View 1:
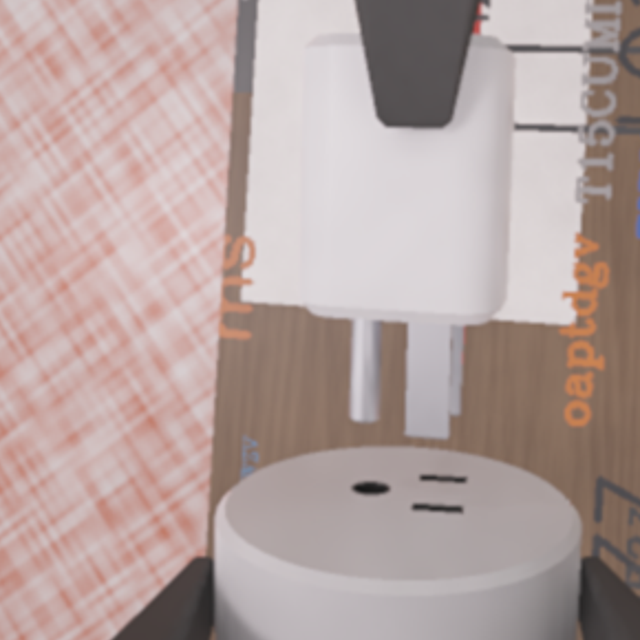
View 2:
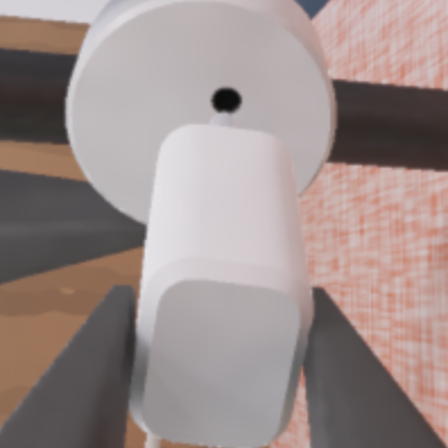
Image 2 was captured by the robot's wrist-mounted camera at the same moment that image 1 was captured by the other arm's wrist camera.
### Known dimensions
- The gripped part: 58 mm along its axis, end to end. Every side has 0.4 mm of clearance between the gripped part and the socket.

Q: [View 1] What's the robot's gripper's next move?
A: Turn the gripped part 5° counterclockwise, as seen from its rear end. Move the gripped part 1 mm right and 1 mm away from the camera. Then push it straight in.
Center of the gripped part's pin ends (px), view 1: (401, 422)
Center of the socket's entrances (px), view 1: (408, 490)
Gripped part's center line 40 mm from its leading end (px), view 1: (408, 163)
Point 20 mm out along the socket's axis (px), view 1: (411, 366)
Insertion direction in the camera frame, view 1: [-0.02, 1.00, 0.09]
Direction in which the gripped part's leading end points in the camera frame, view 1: [-0.03, 1.00, 0.09]
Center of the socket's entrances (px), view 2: (224, 127)
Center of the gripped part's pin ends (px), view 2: (218, 149)
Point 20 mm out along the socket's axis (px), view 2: (225, 179)
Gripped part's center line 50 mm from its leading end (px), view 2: (219, 325)
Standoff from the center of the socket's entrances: 11 mm
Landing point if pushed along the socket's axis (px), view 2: (218, 121)
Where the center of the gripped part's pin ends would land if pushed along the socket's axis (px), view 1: (399, 493)

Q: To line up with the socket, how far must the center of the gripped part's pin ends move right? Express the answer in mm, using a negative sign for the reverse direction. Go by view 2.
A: 1

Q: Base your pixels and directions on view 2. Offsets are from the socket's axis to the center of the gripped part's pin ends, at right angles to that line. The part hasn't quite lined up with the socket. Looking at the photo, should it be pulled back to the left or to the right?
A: It should be pulled back to the right.
